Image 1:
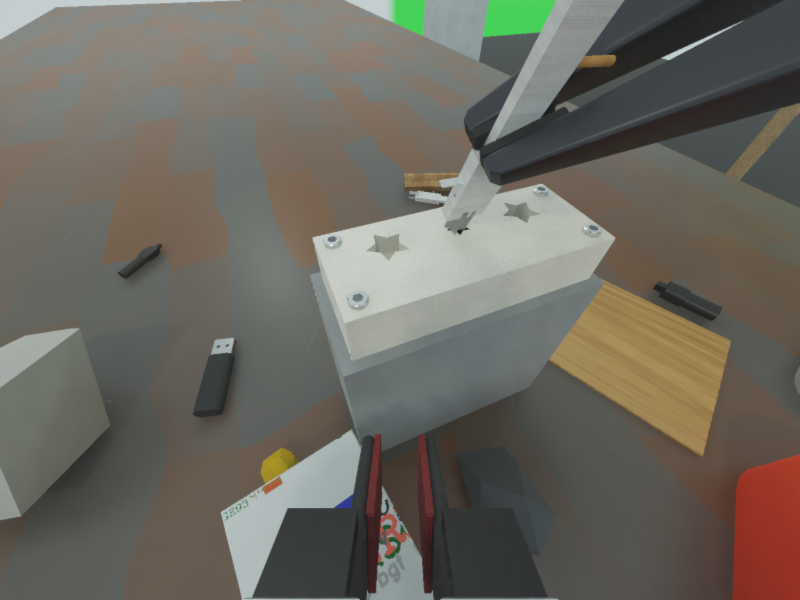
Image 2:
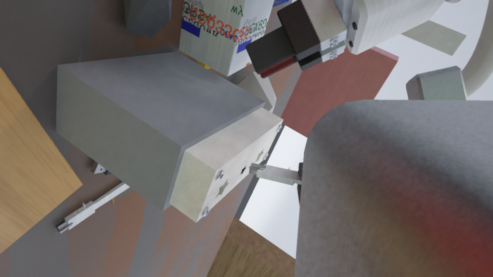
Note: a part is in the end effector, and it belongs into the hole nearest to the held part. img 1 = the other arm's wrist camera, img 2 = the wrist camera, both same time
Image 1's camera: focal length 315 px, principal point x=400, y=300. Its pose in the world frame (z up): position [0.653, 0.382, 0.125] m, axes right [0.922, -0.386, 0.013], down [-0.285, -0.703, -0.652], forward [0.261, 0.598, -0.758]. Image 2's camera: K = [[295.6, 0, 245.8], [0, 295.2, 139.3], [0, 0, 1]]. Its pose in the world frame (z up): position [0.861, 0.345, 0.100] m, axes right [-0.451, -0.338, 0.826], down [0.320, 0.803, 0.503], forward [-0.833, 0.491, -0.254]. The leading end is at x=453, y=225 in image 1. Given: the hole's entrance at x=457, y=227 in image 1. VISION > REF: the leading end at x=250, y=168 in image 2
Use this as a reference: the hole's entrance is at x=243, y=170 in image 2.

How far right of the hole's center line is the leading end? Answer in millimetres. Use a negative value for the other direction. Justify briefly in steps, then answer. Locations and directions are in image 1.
Leading end at x=453, y=225, hole at x=457, y=227
Gap along the axis ≈ 3.3 mm
Pushed straight in, it lands at x=452, y=233
Its miss has a component of 4.4 px left
Scale that way ≈ 2.96 px/mm
Offset = 4.4 / 2.96 = 1.5 mm
=> -1.5
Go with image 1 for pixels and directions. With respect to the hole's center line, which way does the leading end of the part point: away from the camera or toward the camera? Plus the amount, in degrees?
Away, 18°
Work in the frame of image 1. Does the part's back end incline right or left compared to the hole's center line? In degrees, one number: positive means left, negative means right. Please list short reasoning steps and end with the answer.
Leading end at x=453, y=225
50 mm back along its center line: x=545, y=73
If it were straight, that would be at x=487, y=26
The difference has a component of 62.4 px right
At about 5.23 px/mm, that's 62.4 / 5.23 = 11.9 mm
Its back end leans asin(11.9 / 50) = 14° that way, so its leading end points left
=> -14
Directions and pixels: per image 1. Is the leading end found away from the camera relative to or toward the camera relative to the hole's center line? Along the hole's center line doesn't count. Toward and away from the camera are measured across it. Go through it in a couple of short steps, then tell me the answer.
Image 1: leading end at x=453, y=225, hole at x=457, y=227
Image 2: leading end at x=250, y=168, hole at x=243, y=170
Let g be the gap along the axis, d the offset away from image 1's camera, and s the offset to the right in image 1
s ≈ -1.5 mm
In image 1 it looks 0.5 mm out along the axis: 0.81 g + 0.58 d = 0.5
In image 2 it looks -3.8 mm across the axis (down is positive): 1.0 d + 0.01 s = -3.8
Solving: g = 3.3 mm, d = -3.8 mm
=> Toward
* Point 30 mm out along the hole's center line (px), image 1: x=474, y=136
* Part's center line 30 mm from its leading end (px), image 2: x=294, y=178
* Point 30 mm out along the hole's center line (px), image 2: x=282, y=195
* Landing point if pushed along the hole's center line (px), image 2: x=246, y=165
